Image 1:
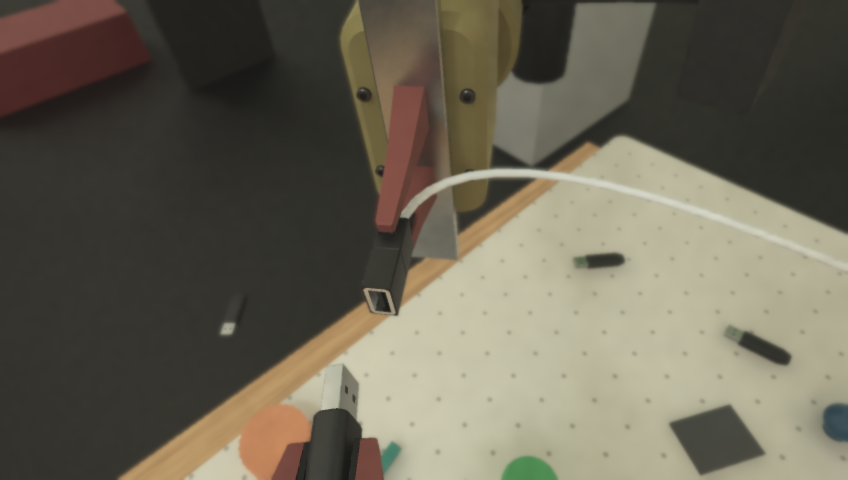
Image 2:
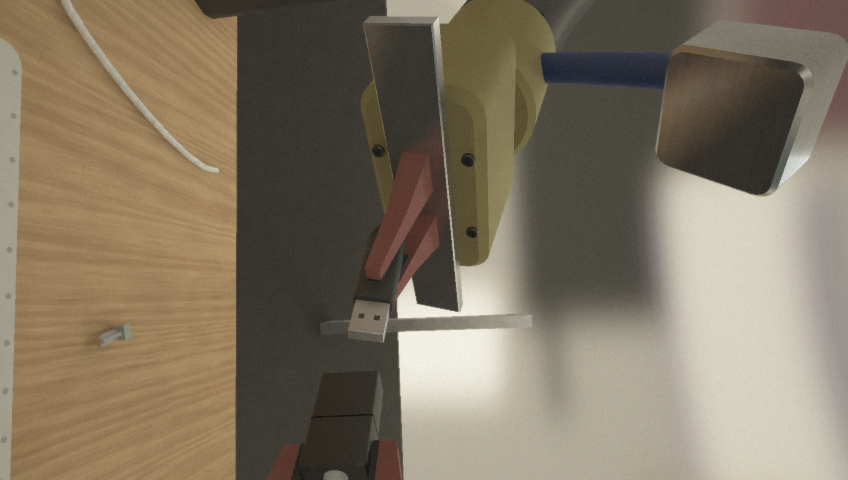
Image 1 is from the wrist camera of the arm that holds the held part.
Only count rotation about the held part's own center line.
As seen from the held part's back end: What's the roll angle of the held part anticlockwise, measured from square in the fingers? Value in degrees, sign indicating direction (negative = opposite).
10

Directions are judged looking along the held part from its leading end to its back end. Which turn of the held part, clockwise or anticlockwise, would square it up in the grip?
anticlockwise

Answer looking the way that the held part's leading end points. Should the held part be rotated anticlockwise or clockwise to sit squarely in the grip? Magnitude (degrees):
10 degrees clockwise

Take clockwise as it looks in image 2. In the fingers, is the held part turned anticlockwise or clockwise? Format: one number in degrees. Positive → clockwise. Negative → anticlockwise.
10
